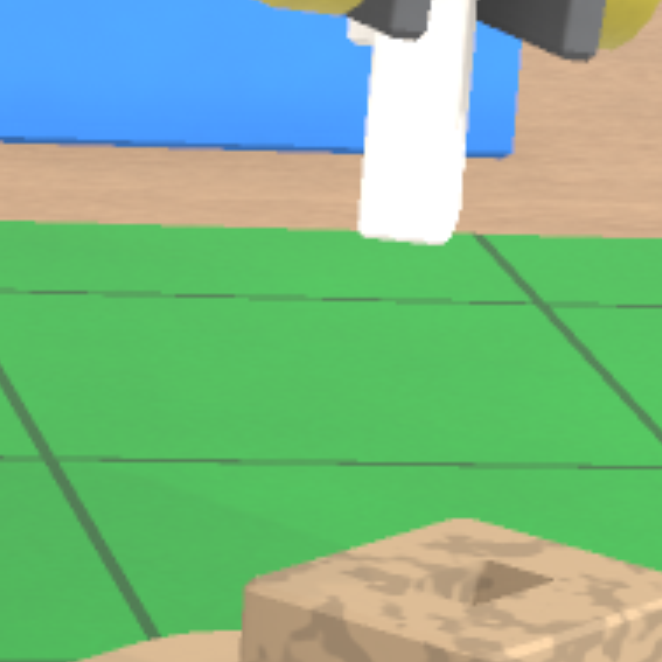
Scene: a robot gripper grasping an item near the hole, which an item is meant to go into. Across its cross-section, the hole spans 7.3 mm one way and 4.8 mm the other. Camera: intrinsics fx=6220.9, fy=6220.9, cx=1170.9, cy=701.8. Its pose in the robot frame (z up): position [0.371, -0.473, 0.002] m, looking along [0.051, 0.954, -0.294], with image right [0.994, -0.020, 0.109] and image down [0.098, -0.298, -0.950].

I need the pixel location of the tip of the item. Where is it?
(408, 229)
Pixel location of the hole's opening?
(478, 582)
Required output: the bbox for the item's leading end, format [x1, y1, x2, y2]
[355, 211, 459, 247]
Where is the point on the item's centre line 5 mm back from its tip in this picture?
(416, 130)
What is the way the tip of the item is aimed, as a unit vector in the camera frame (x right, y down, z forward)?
[-0.12, 0.96, 0.26]
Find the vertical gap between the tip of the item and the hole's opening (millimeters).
19
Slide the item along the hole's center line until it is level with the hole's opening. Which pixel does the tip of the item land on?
(381, 587)
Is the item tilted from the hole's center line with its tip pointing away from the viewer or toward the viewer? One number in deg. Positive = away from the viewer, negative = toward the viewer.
-2.1
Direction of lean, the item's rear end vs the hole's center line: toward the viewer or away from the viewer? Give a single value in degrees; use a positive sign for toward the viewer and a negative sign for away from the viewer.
-2.1
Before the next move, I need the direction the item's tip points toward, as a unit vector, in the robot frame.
[-0.01, -0.04, -1.00]
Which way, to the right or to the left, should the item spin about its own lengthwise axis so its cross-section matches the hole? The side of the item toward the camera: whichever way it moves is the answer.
Left
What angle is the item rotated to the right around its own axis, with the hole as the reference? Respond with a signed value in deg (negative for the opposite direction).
31.7
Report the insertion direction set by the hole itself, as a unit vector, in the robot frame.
[0.00, 0.00, -1.00]
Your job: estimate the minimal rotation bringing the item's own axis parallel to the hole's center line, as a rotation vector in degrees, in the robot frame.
[2, -1, 0]
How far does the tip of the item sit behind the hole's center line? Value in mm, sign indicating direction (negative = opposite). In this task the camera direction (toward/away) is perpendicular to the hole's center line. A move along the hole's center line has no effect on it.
-2
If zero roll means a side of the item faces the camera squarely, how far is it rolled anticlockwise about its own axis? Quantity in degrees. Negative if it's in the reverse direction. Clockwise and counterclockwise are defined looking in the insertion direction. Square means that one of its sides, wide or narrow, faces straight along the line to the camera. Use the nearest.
-4.3
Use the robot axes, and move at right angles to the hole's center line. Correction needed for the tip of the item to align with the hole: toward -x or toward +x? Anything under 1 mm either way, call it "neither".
+x
